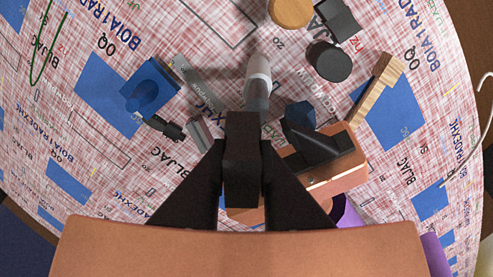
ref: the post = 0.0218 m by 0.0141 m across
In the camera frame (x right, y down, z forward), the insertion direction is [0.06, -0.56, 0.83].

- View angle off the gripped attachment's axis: 33.4°

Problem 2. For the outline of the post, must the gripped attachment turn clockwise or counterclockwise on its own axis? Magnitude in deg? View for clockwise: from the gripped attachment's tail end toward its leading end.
14.8° clockwise

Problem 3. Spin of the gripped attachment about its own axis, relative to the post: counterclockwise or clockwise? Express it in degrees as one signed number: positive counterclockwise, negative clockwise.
14.8
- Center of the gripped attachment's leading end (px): (242, 131)
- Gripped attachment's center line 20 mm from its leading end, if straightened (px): (240, 151)
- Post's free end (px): (256, 112)
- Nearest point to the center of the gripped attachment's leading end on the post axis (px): (255, 127)

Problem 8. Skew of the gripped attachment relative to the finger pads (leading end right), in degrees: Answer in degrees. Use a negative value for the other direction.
0.0

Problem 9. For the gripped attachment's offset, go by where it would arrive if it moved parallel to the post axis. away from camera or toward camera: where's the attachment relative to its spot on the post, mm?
away from camera, 3.3 mm
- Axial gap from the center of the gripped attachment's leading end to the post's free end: 18.1 mm

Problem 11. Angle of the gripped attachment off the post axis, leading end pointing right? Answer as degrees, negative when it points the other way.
-3.3

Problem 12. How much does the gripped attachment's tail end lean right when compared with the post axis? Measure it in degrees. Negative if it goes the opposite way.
3.3
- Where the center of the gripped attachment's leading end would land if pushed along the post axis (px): (244, 116)
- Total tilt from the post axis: 3.7°
